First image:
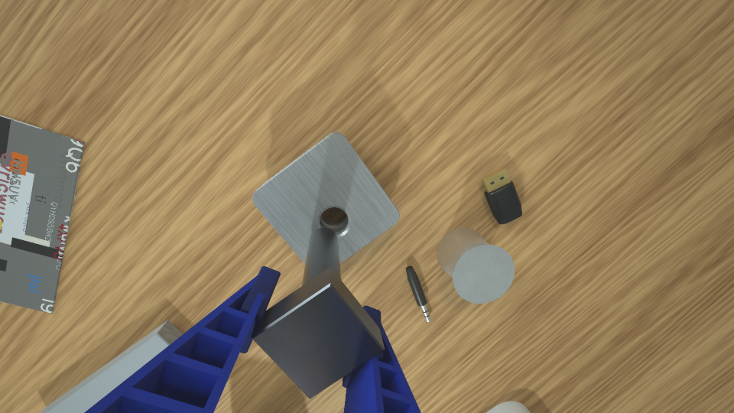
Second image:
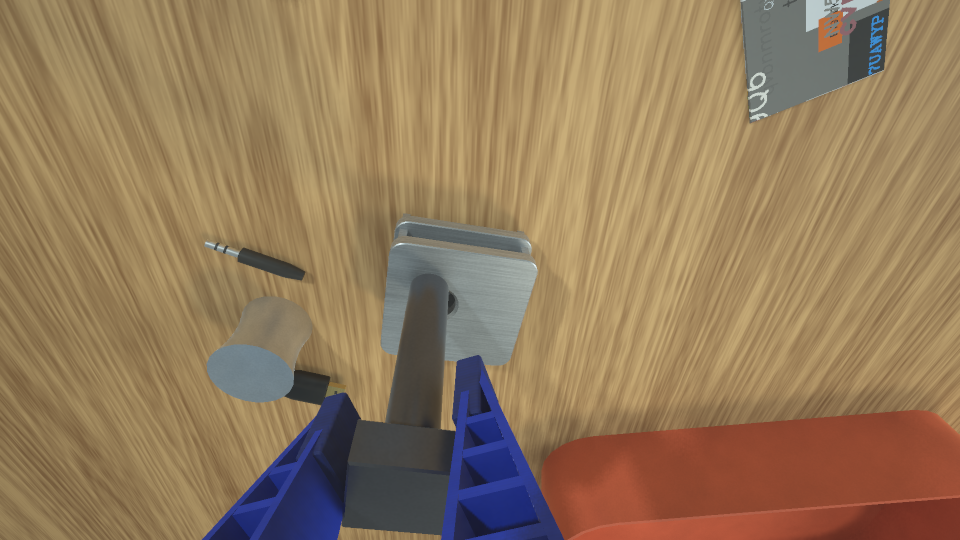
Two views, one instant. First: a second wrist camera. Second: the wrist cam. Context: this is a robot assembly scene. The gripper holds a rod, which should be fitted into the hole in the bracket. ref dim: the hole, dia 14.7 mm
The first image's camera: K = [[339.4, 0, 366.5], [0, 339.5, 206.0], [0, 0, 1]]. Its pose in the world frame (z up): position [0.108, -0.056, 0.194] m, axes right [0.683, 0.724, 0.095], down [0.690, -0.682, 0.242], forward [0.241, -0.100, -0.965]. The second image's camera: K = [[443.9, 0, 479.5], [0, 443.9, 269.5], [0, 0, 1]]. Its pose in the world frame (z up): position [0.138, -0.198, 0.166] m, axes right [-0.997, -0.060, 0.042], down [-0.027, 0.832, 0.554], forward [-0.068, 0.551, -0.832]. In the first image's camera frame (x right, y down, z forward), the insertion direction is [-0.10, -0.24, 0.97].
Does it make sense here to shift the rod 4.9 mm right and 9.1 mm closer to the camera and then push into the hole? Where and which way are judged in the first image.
Yes. It's already straight, so go ahead.
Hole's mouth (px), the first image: [334, 222]
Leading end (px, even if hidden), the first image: [323, 240]
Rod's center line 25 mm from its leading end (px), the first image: [322, 260]
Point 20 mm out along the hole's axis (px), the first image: [334, 235]
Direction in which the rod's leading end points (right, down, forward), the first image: [-0.11, -0.25, 0.96]
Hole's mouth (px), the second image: [436, 304]
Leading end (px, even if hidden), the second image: [429, 286]
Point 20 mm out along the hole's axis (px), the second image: [434, 340]
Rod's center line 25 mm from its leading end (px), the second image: [424, 332]
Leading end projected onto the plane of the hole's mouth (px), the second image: [429, 283]
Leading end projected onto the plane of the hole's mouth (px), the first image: [323, 239]
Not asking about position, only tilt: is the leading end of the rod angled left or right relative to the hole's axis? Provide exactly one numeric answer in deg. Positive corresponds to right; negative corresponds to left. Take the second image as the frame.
1
